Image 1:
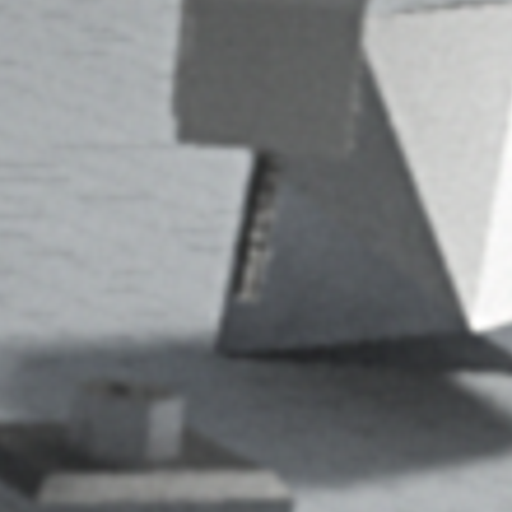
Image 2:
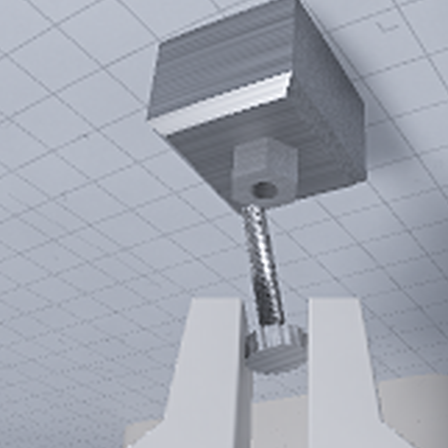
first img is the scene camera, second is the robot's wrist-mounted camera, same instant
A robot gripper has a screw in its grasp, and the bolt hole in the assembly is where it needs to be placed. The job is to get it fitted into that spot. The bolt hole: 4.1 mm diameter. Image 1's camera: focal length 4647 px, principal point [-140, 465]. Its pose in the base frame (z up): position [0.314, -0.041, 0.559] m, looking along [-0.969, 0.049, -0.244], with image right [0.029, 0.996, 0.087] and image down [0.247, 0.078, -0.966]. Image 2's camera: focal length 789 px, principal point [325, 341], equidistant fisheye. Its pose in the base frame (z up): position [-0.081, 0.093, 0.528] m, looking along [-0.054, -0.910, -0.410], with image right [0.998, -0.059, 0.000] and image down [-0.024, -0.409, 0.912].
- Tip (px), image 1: [243, 294]
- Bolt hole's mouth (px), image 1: [128, 390]
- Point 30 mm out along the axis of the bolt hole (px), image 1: [162, 64]
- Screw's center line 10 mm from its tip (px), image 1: [263, 192]
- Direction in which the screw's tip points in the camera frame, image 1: [-0.14, 0.90, 0.41]
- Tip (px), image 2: [253, 211]
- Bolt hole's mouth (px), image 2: [264, 190]
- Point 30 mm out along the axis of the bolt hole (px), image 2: [255, 396]
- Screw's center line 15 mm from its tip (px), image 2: [271, 317]
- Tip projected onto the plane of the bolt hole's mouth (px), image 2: [257, 148]
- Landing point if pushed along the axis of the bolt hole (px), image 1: [231, 399]
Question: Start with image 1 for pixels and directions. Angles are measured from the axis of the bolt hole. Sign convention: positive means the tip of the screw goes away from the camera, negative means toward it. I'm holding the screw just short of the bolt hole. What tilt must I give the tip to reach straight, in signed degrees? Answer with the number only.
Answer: -10
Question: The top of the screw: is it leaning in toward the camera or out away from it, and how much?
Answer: In toward the camera, 10 degrees
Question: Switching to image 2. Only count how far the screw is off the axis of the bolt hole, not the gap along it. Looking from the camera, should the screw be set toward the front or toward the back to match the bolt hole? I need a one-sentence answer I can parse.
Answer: It should be set toward the back.
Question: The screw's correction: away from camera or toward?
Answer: Away from the camera.
